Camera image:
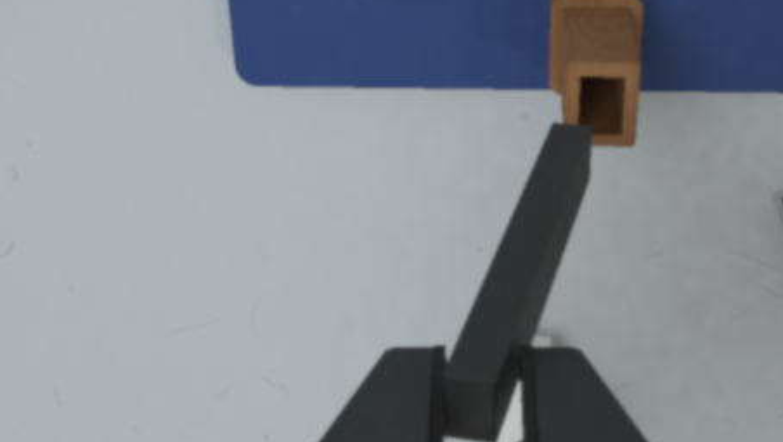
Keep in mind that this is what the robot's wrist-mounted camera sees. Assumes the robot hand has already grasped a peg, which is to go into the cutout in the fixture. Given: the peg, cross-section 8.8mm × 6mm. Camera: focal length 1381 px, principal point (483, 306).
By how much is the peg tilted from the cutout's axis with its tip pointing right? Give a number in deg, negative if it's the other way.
11
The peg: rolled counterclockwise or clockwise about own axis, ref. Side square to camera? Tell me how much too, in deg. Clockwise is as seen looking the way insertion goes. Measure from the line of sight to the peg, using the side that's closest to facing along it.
17 deg counterclockwise
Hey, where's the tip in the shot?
(571, 149)
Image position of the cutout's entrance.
(601, 106)
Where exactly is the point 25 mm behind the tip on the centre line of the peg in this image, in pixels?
(540, 229)
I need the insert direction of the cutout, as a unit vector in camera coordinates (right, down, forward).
[0.03, -0.53, 0.85]
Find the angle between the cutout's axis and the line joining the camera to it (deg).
24
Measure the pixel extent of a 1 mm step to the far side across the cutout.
5.8
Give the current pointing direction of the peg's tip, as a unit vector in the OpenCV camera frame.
[0.22, -0.52, 0.83]
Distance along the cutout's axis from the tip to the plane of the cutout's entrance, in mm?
16.0 mm
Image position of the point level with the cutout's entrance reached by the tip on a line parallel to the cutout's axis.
(569, 105)
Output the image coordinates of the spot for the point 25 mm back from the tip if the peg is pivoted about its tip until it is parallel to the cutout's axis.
(576, 231)
